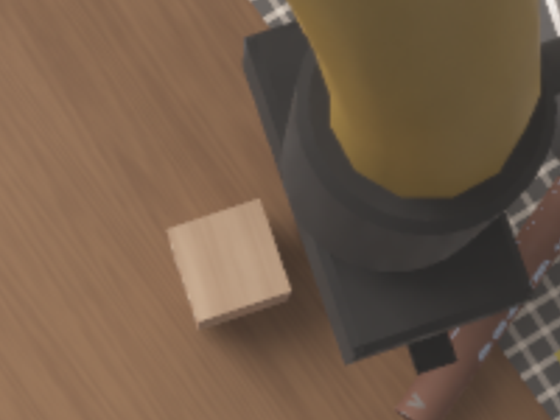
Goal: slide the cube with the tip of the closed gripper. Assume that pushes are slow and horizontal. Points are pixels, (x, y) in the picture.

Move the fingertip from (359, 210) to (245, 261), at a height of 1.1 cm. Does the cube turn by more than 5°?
No.
